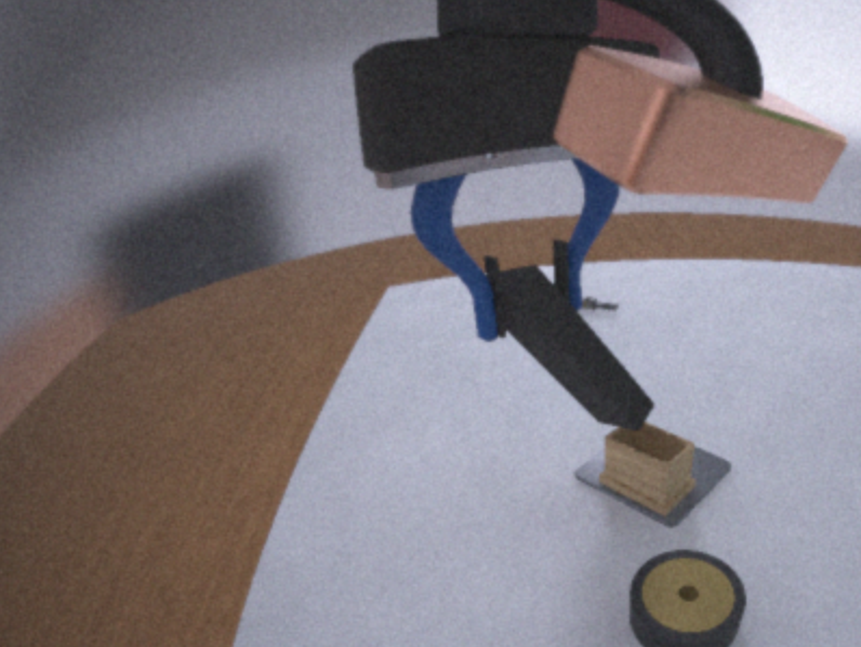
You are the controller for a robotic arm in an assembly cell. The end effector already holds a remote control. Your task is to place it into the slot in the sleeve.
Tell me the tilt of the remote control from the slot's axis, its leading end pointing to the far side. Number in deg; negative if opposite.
15
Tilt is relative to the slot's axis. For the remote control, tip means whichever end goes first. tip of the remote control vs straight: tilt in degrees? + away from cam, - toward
+15°
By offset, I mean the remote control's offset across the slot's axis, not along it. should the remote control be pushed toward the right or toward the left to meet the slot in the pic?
toward the right
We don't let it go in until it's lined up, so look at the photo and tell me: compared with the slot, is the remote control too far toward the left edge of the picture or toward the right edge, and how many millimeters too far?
Toward the left edge, 12 mm
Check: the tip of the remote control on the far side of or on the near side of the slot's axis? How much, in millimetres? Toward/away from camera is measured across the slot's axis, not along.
far side, 10 mm
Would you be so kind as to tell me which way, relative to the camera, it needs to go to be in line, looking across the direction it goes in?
Toward the camera
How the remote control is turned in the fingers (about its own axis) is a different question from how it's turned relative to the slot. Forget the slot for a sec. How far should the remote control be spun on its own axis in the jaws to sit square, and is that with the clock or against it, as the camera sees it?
6 degrees with the clock
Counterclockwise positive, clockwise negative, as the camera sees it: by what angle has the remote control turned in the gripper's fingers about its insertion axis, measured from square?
6°
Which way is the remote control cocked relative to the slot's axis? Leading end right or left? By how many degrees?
right, 32°
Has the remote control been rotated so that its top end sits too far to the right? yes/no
no
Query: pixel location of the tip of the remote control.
(624, 412)
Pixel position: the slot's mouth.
(649, 439)
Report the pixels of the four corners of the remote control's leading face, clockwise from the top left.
(612, 395), (656, 402), (638, 431), (595, 422)
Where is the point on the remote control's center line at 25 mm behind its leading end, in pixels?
(595, 379)
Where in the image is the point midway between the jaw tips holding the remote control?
(531, 324)
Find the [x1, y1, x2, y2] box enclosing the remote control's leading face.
[595, 395, 656, 431]
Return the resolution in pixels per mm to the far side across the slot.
1.3
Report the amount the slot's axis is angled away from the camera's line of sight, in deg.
54°
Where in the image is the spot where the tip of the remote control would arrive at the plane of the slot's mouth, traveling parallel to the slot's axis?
(624, 426)
